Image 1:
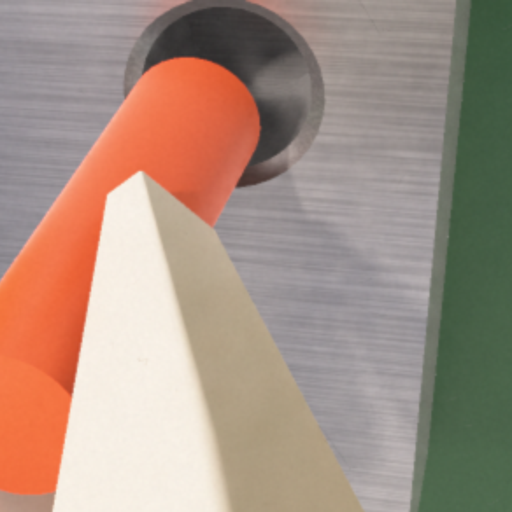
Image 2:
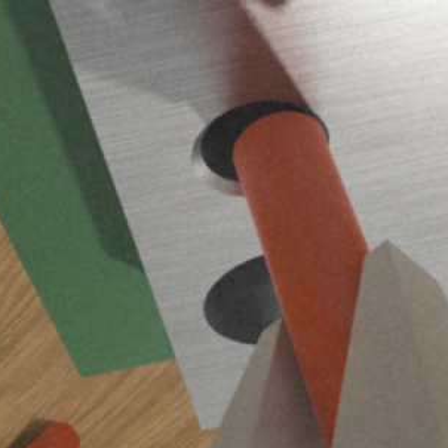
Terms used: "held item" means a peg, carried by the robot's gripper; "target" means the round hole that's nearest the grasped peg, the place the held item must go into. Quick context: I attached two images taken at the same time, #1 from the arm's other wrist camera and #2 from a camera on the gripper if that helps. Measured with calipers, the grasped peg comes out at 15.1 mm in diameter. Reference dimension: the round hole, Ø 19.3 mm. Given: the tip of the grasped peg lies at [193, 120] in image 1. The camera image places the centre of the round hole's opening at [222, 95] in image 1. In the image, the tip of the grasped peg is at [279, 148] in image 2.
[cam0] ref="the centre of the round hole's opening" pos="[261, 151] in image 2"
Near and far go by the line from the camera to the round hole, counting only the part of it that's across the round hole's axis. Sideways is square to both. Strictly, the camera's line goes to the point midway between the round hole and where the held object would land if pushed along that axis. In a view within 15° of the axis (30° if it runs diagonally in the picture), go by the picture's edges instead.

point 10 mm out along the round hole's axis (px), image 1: [204, 131]
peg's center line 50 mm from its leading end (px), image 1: [38, 374]
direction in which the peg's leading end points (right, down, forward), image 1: [0.35, -0.58, 0.73]
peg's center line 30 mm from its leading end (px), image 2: [329, 291]
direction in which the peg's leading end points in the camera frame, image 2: [-0.26, -0.81, 0.53]
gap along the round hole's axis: 2.1 mm
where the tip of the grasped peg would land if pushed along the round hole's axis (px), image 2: [276, 138]
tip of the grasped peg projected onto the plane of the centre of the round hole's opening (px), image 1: [197, 112]
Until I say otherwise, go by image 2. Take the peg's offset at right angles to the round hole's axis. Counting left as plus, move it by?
2.9 mm
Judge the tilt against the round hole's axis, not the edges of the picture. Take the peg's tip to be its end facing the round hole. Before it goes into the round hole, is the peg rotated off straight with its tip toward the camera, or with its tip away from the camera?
It's rotated with its tip away from the camera.
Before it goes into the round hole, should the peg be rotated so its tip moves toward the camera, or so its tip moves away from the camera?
It should be rotated so its tip moves toward the camera.
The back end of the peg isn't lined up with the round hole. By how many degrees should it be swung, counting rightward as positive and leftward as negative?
-5°
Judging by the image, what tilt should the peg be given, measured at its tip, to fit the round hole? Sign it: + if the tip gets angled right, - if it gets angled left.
5°
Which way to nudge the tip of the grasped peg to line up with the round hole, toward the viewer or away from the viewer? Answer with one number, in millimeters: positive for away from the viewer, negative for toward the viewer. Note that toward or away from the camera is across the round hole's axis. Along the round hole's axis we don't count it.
2.1
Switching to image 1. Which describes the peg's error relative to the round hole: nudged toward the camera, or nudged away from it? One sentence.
It's nudged away from the camera.
